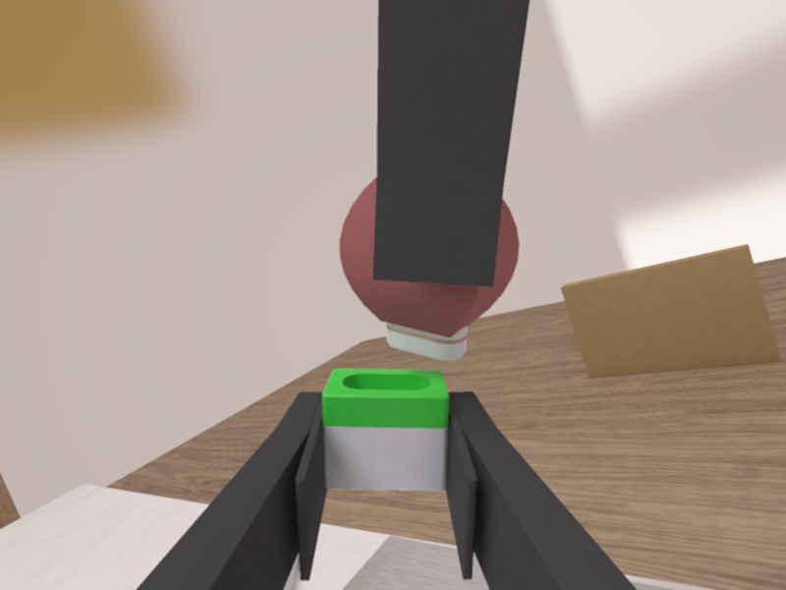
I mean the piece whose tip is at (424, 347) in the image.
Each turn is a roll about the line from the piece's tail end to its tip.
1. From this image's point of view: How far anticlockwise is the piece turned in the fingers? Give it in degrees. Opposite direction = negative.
-30.6
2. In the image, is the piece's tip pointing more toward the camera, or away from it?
Away
